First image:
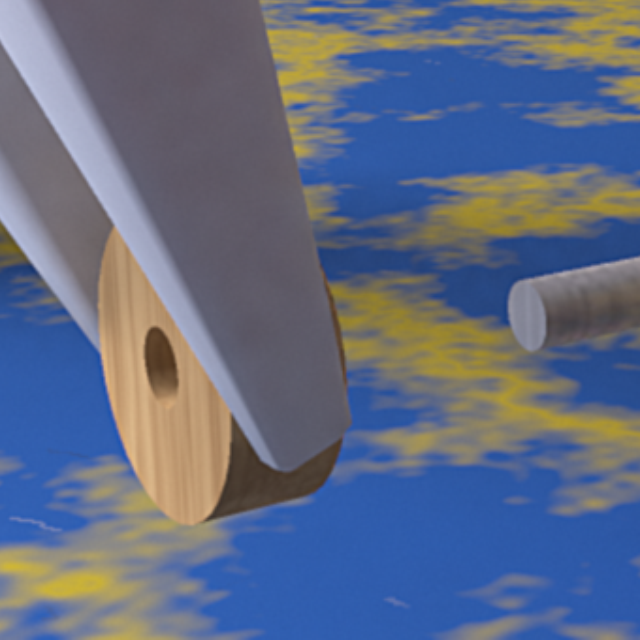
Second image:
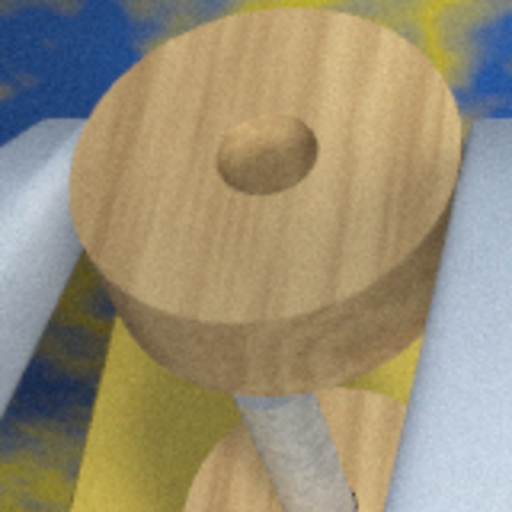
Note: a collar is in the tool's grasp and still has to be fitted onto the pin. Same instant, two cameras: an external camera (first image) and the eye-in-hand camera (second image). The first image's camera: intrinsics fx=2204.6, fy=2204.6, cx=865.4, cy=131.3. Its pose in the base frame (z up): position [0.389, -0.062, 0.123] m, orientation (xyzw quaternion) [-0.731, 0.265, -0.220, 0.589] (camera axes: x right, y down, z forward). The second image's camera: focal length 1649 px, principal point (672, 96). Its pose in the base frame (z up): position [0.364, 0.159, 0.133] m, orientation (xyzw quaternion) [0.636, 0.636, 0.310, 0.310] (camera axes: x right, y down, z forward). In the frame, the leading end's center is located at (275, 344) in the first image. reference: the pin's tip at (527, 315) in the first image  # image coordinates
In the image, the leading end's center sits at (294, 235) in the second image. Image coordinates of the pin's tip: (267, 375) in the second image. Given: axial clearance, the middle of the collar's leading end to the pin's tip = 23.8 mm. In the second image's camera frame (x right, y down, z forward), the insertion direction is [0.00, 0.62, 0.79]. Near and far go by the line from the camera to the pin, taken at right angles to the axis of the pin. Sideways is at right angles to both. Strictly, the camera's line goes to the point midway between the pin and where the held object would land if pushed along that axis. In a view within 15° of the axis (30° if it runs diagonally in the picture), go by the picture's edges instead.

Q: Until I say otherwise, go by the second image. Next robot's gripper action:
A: Move the collar 0.6 cm left and 0.3 cm to the far side. Then slide it straight on.
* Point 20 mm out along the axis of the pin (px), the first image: (344, 354)
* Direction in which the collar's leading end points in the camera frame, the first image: [0.76, -0.13, 0.63]
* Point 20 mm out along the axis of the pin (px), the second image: (221, 259)
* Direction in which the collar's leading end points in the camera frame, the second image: [0.00, 0.62, 0.79]
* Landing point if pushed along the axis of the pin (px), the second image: (340, 376)
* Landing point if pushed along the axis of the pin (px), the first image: (492, 300)
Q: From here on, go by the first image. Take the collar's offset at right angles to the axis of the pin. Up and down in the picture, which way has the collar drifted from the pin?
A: Up
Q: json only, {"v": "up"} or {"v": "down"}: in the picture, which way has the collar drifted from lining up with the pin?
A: {"v": "up"}
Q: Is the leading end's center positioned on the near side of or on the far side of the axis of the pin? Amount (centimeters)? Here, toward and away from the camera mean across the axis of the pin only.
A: 0.6 cm to the far side
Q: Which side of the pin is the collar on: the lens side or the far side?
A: the far side
